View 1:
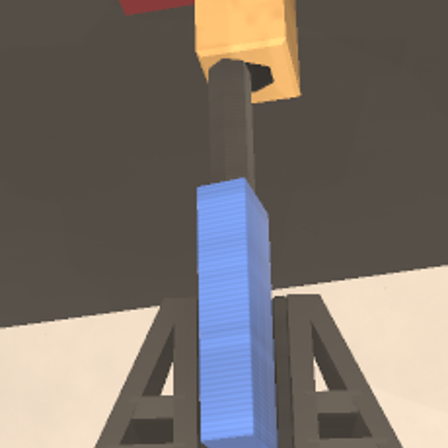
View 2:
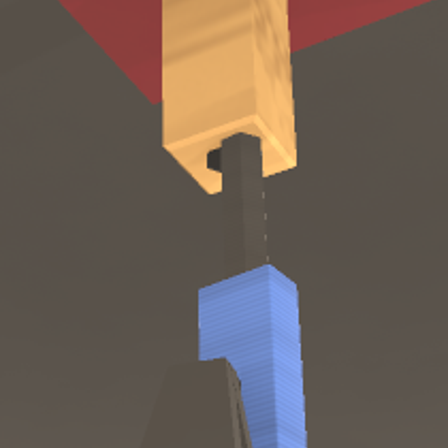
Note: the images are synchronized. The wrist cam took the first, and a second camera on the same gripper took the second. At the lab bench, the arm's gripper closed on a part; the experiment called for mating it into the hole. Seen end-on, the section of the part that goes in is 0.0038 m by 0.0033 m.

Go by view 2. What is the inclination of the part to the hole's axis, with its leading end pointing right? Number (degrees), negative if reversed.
0
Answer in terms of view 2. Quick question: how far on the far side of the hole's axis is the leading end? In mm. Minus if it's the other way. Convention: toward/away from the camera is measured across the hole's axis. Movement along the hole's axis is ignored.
-2
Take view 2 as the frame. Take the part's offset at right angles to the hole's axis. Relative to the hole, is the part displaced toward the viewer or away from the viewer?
Toward the viewer
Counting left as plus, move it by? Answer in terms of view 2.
1 mm
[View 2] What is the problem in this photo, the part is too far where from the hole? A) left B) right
B
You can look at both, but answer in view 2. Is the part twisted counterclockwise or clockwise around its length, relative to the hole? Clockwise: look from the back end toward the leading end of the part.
Counterclockwise
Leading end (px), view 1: (229, 70)
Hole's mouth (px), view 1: (250, 77)
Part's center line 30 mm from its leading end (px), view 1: (239, 386)
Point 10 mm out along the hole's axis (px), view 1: (253, 173)
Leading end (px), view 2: (241, 145)
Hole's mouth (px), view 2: (231, 159)
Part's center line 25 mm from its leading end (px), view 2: (253, 424)
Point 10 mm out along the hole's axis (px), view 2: (235, 262)
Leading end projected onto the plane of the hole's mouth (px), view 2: (241, 143)
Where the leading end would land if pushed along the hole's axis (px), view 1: (229, 68)
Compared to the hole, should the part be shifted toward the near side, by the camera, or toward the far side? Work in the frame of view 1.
Toward the far side, 1 mm.
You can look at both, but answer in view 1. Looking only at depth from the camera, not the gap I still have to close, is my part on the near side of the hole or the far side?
It's on the near side.
